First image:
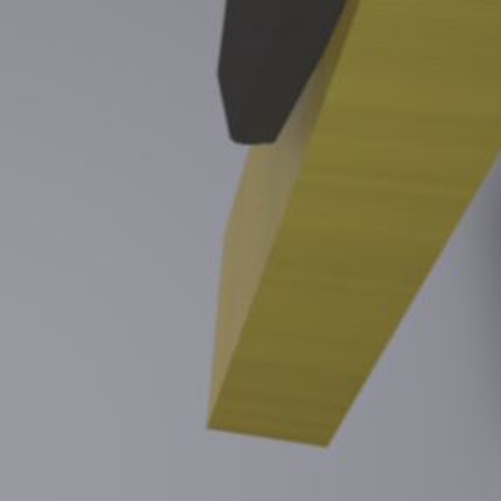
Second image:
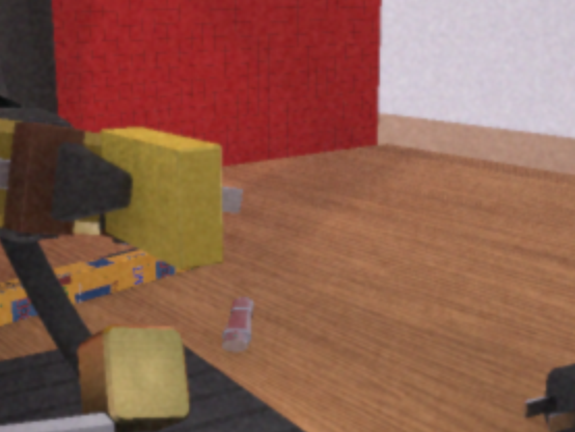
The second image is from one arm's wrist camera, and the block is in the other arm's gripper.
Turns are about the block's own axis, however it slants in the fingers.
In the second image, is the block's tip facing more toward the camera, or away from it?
toward
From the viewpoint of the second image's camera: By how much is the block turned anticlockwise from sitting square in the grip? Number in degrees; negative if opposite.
12.7
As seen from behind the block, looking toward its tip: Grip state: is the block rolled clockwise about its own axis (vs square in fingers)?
yes
